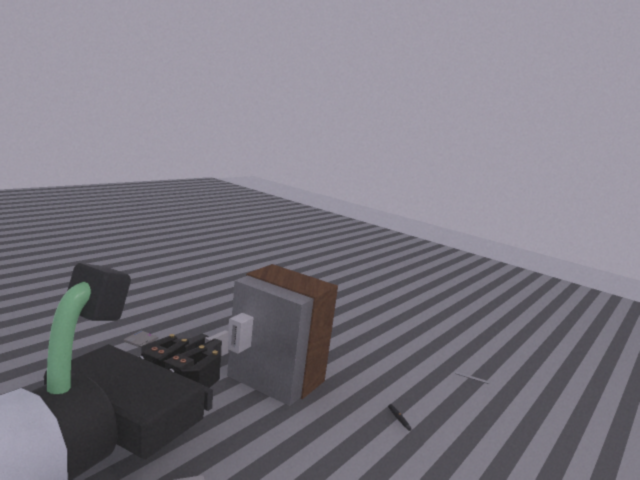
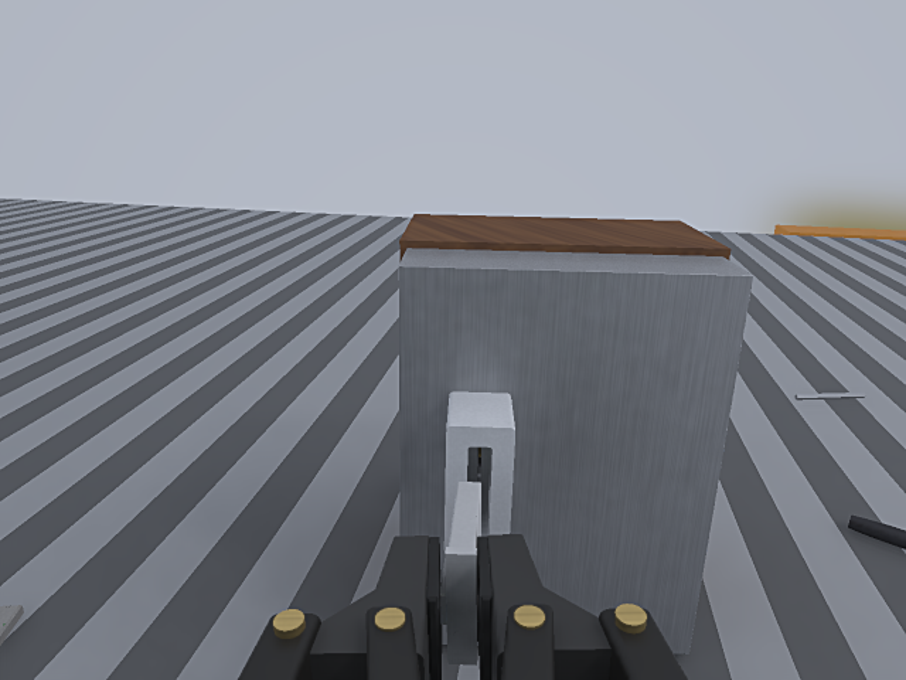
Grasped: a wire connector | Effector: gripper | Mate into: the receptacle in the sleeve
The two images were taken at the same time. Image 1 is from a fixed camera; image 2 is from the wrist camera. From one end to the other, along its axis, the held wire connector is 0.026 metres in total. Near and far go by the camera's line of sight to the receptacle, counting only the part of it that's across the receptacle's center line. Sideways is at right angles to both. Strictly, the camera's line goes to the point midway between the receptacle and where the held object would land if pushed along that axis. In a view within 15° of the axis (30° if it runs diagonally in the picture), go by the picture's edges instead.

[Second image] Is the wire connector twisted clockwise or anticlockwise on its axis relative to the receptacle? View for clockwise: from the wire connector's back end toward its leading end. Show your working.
Across its leading end, its midline runs from (458, 527) to (481, 528)
Matched to the receptacle, that would run from (458, 526) to (481, 528)
So it's rolled about 2° anticlockwise
=> anticlockwise
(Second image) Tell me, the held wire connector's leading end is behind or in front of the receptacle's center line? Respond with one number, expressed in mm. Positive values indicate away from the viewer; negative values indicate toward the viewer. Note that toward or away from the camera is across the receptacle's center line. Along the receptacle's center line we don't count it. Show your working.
The second image: leading end at (470, 527), receptacle at (478, 493)
The first image: leading end at (226, 341), receptacle at (233, 336)
Let g be the gap along the axis, d the offset away from the second image's camera, and s the offset to the right in the second image
s ≈ -1.9 mm
In the second image it looks 7.3 mm out along the axis: 0.53 g + 0.85 d + 0.01 s = 7.3
In the first image it looks 1.5 mm across the axis (down is positive): 0.78 d + 0.62 s = 1.5
Solving: g = 8.3 mm, d = 3.4 mm
=> 3.4
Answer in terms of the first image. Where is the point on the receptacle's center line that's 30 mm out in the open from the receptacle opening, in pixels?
(212, 347)
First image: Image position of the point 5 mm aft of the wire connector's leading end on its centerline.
(222, 343)
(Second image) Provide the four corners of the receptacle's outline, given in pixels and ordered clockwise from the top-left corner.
(468, 446), (492, 447), (488, 537), (465, 536)
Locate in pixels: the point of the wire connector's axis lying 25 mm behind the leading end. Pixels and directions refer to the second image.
(461, 608)
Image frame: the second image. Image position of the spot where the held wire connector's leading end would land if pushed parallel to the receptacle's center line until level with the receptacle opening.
(470, 506)
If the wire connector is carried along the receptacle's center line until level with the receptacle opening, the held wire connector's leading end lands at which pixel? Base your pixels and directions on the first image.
(232, 338)
